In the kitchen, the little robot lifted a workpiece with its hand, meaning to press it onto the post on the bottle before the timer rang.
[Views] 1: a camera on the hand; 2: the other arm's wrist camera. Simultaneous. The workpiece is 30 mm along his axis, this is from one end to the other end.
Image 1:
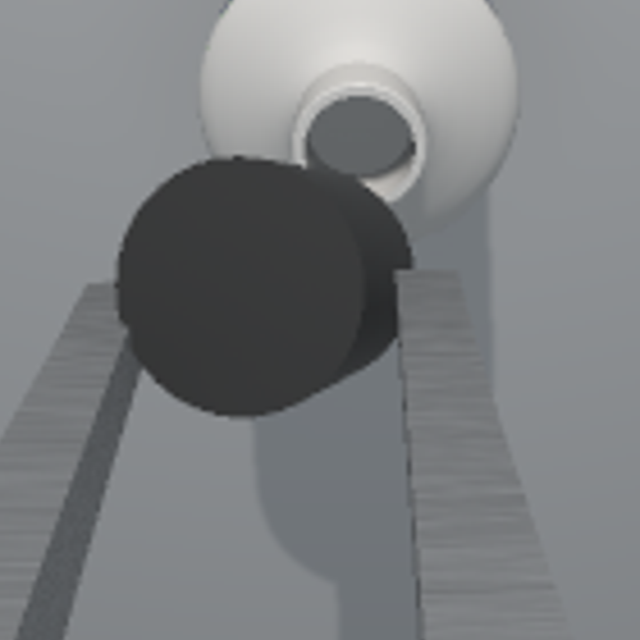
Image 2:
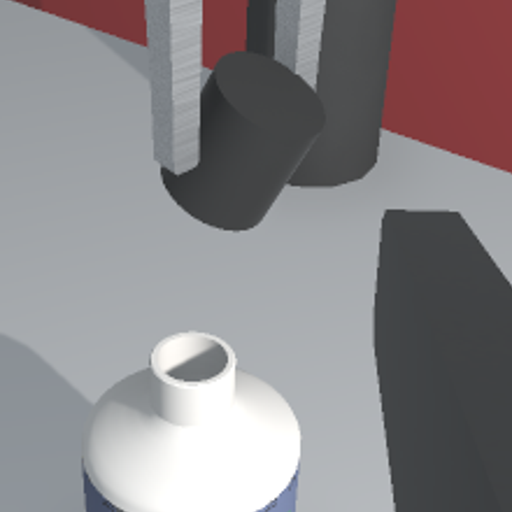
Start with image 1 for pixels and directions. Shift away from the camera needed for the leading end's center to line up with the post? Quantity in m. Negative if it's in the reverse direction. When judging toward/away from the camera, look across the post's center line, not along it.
-0.0011

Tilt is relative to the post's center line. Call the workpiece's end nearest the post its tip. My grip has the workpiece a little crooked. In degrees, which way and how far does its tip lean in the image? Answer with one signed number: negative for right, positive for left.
-13°

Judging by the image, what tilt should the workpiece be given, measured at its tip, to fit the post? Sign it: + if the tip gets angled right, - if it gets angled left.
-13°

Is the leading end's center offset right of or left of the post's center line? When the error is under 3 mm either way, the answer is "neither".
left

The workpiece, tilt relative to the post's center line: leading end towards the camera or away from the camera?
away

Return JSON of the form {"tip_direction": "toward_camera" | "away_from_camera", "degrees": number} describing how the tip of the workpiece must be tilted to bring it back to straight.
{"tip_direction": "toward_camera", "degrees": 21}
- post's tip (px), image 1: (359, 149)
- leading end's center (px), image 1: (309, 276)
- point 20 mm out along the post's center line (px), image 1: (360, 191)
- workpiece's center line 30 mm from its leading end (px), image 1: (235, 287)
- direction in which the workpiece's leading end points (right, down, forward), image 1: [0.21, -0.04, 0.98]
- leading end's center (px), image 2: (213, 188)
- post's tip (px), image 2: (192, 358)
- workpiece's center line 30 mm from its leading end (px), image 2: (271, 94)
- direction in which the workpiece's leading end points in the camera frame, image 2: [-0.46, 0.62, 0.64]
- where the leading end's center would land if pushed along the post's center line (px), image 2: (210, 346)
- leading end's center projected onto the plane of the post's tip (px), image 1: (319, 154)

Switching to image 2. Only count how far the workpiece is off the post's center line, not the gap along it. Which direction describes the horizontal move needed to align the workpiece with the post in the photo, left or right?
Left
